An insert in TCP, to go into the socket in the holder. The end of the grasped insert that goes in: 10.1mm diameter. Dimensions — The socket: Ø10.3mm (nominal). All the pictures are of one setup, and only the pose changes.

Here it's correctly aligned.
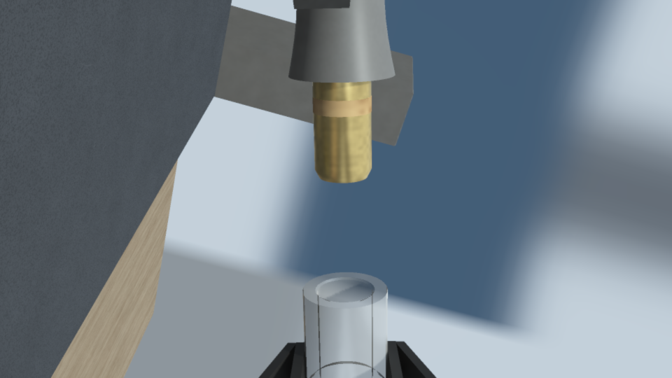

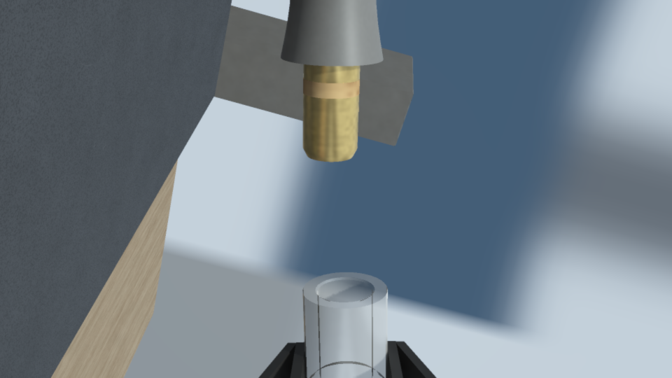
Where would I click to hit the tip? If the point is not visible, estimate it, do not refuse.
[329, 155]

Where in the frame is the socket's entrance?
[345, 289]

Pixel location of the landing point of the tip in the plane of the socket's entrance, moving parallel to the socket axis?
[332, 275]

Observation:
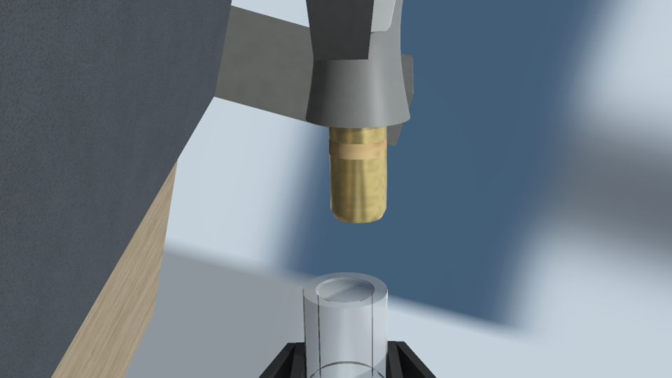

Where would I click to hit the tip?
[358, 215]

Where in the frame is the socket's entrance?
[345, 289]

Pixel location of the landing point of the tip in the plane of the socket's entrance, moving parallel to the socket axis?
[359, 289]

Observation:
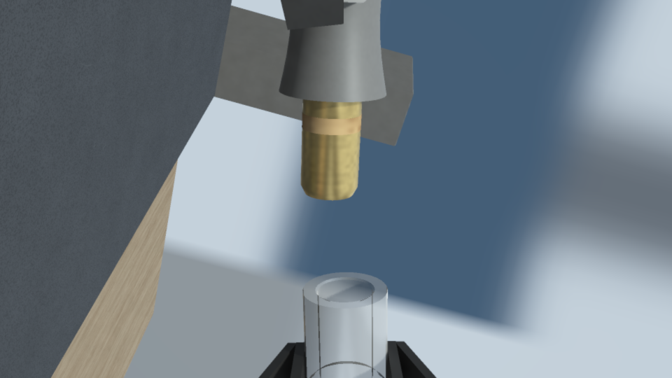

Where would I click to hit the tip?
[328, 192]

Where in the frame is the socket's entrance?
[345, 289]

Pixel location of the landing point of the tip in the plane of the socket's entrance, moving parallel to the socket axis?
[331, 292]

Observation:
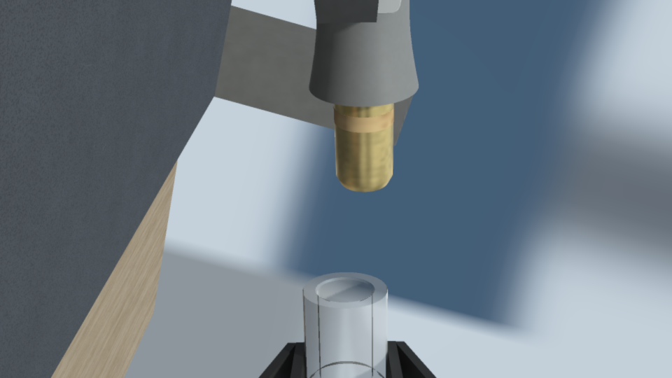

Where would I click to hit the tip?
[364, 180]

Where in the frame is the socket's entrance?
[345, 289]

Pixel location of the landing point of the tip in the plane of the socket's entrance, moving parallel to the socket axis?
[365, 288]

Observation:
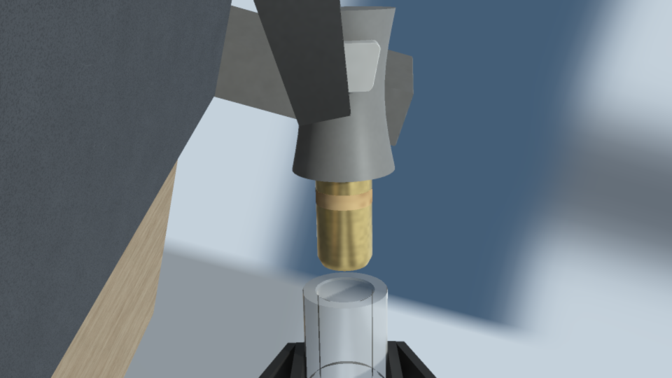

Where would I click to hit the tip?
[344, 261]

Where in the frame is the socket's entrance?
[345, 289]

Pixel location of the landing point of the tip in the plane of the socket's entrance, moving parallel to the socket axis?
[345, 289]

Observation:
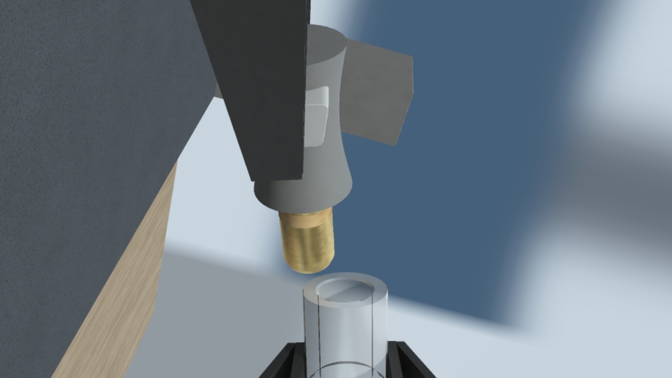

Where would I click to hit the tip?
[309, 259]

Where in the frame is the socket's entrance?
[345, 289]

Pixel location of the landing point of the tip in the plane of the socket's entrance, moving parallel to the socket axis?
[309, 270]

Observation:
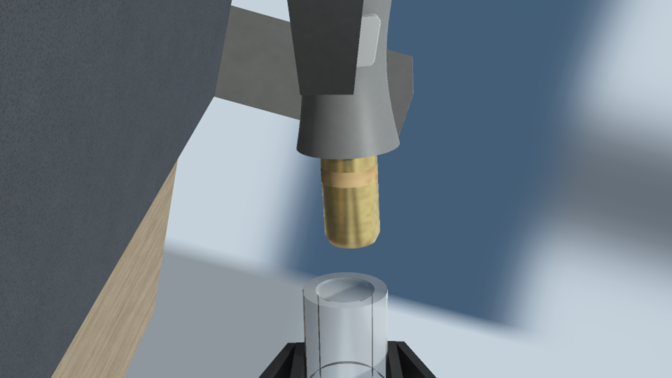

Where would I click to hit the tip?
[352, 239]

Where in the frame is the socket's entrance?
[345, 289]

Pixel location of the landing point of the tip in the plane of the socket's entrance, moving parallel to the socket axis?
[353, 287]
